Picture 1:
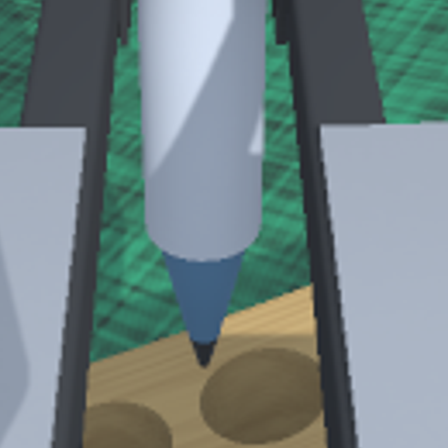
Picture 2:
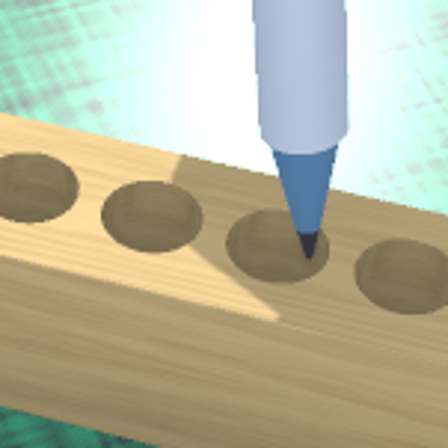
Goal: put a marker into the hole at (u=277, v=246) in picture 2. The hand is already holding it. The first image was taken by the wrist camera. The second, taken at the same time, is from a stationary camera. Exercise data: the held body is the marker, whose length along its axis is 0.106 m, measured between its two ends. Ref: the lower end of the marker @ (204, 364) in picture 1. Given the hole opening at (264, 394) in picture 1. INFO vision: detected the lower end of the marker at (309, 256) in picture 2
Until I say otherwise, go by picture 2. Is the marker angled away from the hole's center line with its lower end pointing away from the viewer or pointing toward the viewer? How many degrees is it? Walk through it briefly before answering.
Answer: If it were straight, the marker would be seen about 45° from end-on
It's seen about 50° from end-on
Its top leans 50 - 45 = 5° away from the viewer, so its lower end points toward the viewer
Answer: toward, 5°

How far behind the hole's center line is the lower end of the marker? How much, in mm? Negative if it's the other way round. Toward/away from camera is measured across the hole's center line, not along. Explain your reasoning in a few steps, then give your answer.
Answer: Picture 2: lower end at (309, 256), hole at (277, 246)
Picture 1: lower end at (204, 364), hole at (264, 394)
Let g be the gap along the axis, d the offset away from picture 2's camera, and s the offset to the right in picture 2
s ≈ 6.2 mm
In picture 2 it looks -1.1 mm out along the axis: 0.71 g + 0.71 d - 0.01 s = -1.1
In picture 1 it looks 6.9 mm out along the axis: 0.67 g - 0.72 d - 0.2 s = 6.9
Solving: g = 5.1 mm, d = -6.6 mm
Answer: -6.6

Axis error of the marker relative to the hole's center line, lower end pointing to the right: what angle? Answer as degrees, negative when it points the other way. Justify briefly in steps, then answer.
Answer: Lower end at (309, 256)
50 mm back along its center line: (300, 33)
If it were straight, that would be at (346, 52)
The difference has a component of 48.9 px to the left
At about 5.84 px/mm, that's 48.9 / 5.84 = 8.4 mm
Its top leans asin(8.4 / 50) = 10° that way, so its lower end points to the right
Answer: 10

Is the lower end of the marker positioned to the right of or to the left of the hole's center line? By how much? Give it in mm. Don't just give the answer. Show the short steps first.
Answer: Lower end at (309, 256), hole at (277, 246)
Gap along the axis ≈ 5.1 mm
Pushed straight in, it lands at (305, 275)
Its miss has a component of 32.4 px to the right
Scale that way ≈ 5.26 px/mm
Offset = 32.4 / 5.26 = 6.2 mm
Answer: right, 6.2 mm
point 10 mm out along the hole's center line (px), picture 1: (252, 352)
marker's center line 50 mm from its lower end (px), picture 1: (202, 108)
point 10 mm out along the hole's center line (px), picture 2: (284, 208)
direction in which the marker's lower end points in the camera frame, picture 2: [0.15, 0.69, 0.71]
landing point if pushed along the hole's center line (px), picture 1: (210, 385)
